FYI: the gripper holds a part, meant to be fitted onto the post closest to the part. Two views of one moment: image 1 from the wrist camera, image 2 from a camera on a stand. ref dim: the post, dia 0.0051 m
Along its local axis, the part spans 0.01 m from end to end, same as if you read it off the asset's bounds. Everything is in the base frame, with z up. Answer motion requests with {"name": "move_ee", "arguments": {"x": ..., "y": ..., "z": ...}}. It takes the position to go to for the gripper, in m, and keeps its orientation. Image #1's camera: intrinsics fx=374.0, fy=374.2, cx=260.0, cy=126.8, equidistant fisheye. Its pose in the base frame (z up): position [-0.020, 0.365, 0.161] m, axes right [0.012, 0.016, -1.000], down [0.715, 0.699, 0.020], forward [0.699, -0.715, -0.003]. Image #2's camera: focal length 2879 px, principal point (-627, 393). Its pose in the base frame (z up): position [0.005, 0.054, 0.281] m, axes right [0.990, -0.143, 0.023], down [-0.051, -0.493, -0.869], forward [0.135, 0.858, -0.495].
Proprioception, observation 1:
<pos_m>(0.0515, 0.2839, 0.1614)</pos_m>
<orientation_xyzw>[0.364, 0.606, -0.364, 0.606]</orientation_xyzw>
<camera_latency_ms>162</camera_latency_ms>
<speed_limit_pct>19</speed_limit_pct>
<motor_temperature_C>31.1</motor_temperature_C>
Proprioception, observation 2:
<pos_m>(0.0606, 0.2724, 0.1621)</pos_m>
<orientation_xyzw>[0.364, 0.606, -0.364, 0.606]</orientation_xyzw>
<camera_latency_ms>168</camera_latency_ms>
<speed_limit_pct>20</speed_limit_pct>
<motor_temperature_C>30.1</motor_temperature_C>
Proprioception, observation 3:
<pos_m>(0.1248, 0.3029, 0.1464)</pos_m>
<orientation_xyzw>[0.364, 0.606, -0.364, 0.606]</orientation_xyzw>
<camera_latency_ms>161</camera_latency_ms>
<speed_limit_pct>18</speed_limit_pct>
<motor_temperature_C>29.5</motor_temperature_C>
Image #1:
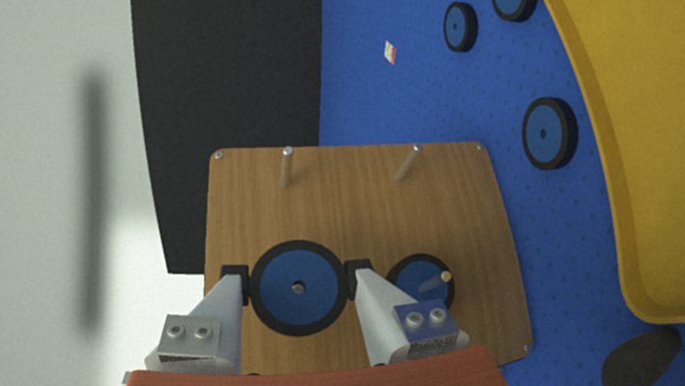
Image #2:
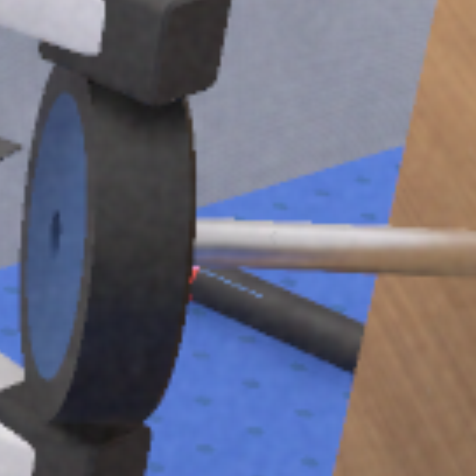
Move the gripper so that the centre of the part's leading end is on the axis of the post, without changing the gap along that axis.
{"name": "move_ee", "arguments": {"x": 0.1248, "y": 0.3030, "z": 0.1465}}

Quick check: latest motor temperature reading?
29.5 C

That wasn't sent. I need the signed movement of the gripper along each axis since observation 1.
(0.0733, 0.0190, -0.0150)
